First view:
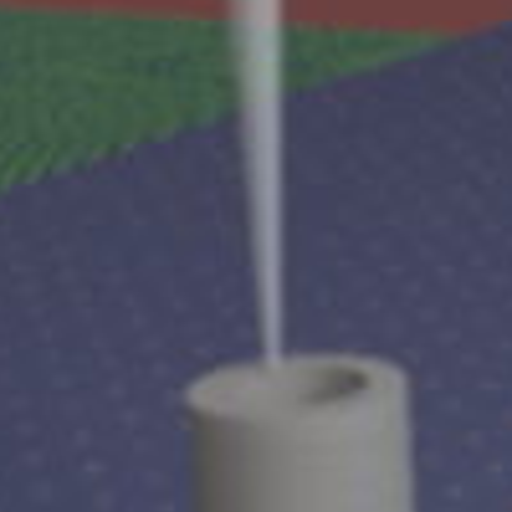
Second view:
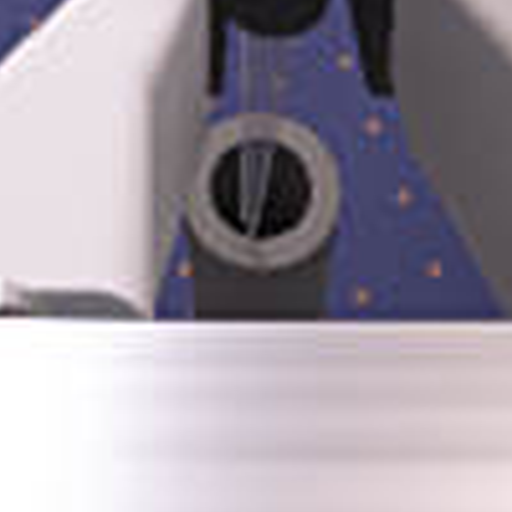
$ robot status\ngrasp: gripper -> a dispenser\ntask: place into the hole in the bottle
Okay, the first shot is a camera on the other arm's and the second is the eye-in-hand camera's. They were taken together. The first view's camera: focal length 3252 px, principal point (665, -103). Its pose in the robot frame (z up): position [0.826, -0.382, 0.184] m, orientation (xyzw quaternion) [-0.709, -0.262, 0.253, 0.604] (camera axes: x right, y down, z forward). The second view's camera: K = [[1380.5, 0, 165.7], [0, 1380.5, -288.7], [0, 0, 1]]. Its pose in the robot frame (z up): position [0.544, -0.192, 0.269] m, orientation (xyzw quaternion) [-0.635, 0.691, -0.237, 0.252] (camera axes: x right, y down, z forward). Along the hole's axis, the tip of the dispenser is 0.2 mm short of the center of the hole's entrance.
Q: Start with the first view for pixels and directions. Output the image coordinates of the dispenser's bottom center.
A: (271, 368)

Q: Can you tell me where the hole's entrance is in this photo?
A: (296, 386)

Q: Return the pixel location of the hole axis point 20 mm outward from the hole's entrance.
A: (283, 167)

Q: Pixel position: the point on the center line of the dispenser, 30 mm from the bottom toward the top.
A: (255, 51)

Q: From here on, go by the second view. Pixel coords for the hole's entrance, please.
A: (260, 187)

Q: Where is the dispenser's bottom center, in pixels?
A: (249, 233)

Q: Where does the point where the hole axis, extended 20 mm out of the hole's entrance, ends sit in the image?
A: (261, 118)

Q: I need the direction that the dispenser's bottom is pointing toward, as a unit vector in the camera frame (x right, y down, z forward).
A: [0.00, 0.71, 0.70]

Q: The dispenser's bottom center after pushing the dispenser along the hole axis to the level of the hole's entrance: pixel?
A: (249, 233)

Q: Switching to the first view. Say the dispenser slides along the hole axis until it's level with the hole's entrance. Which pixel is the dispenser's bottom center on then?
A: (272, 371)

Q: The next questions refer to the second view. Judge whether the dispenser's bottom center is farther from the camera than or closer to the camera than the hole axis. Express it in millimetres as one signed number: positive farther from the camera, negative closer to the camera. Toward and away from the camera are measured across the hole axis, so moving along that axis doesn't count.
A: -5.7

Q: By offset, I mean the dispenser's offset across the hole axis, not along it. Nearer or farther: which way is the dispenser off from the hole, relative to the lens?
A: Nearer

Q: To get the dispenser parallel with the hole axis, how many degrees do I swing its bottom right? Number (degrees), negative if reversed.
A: 2

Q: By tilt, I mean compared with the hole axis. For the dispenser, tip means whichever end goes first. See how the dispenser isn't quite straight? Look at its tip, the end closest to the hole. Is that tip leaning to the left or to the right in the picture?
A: Left

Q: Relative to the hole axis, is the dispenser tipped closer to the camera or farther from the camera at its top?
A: farther

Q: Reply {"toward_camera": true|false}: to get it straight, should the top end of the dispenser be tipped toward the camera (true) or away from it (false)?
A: {"toward_camera": true}
